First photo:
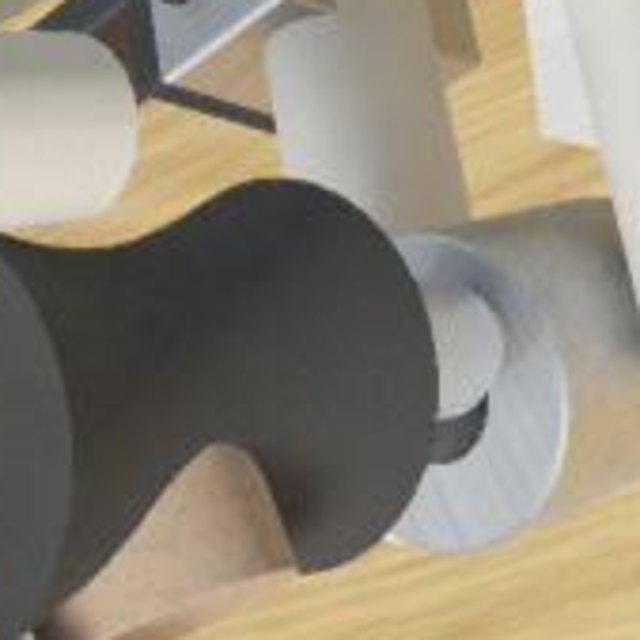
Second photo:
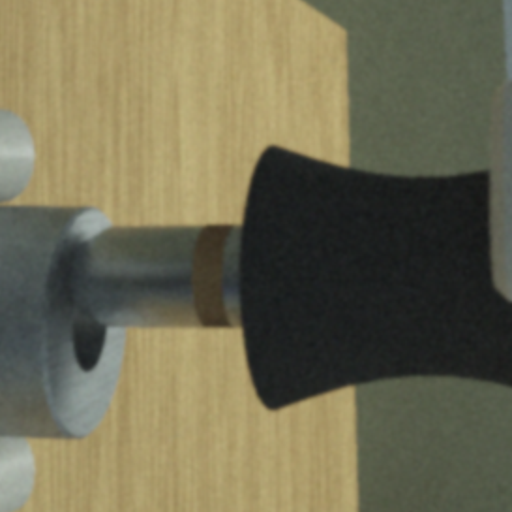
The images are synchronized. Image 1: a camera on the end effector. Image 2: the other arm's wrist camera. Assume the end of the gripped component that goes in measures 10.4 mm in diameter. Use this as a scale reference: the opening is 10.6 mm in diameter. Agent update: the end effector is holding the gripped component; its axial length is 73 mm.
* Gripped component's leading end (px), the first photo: (461, 343)
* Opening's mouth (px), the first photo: (430, 395)
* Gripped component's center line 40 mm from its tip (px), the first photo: (56, 414)
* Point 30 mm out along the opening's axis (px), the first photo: (146, 488)
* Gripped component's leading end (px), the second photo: (87, 276)
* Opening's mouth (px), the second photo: (90, 321)
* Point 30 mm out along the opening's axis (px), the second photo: (374, 328)
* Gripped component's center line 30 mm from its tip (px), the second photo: (373, 275)
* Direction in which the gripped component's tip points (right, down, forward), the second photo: [-0.98, 0.03, 0.21]
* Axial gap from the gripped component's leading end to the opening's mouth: 0.4 mm
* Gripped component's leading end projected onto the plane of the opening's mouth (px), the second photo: (83, 276)
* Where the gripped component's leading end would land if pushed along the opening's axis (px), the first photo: (465, 342)

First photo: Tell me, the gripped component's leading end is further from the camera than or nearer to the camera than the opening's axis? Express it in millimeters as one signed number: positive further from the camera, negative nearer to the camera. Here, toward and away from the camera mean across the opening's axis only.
-4.5

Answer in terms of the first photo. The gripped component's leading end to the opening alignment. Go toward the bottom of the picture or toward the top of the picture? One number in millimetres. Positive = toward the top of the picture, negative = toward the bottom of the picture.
-3.0

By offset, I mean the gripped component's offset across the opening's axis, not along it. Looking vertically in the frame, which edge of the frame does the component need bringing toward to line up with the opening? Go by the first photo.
The bottom edge

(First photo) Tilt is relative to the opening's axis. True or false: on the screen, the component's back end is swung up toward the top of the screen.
True

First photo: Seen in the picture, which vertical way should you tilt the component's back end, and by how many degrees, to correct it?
Down, 4°
